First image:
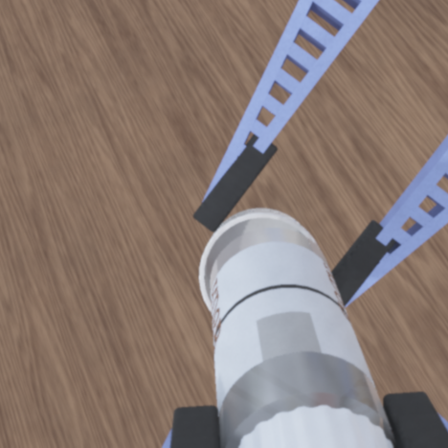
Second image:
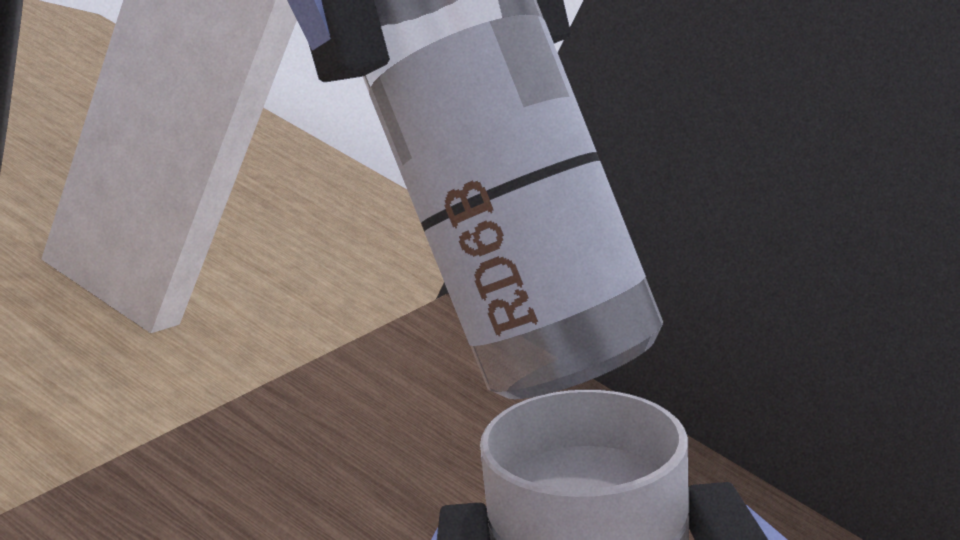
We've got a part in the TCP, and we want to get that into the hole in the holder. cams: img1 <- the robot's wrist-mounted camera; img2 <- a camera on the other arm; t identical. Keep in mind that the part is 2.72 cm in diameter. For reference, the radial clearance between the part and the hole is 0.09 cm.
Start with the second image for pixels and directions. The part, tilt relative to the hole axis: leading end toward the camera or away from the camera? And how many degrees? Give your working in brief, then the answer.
If it were straight, the part would be seen about 66° from end-on
It's seen about 79° from end-on
Its tail end leans 79 - 66 = 13° away from the camera, so its leading end points toward the camera
So: Toward, 13 degrees
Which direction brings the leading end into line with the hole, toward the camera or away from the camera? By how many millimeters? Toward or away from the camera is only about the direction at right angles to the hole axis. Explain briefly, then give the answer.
Leading end at [578, 365], hole at [581, 434]
Gap along the axis ≈ 12.4 mm
Pushed straight in, it lands at [583, 441]
Its miss has a component of 6.8 px toward the camera
Scale that way ≈ 3.36 px/mm
Offset = 6.8 / 3.36 = 2.0 mm
So: Away, 2.0 mm
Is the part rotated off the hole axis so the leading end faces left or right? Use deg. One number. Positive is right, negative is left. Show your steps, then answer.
Leading end at [578, 365]
50 mm back along its center line: [451, 45]
If it were straight, that would be at [555, 4]
The difference has a component of 113.1 px left
At about 7.37 px/mm, that's 113.1 / 7.37 = 15.3 mm
Its tail end leans asin(15.3 / 50) = 18° that way, so its leading end points right
So: 18
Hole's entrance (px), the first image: [262, 276]
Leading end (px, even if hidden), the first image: [268, 277]
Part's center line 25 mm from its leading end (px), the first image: [282, 340]
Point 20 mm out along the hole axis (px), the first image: [264, 289]
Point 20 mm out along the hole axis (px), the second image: [573, 312]
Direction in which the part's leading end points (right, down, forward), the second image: [0.37, 0.93, 0.02]
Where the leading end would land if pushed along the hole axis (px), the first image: [267, 269]
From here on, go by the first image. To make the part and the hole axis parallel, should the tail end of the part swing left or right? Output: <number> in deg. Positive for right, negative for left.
-5
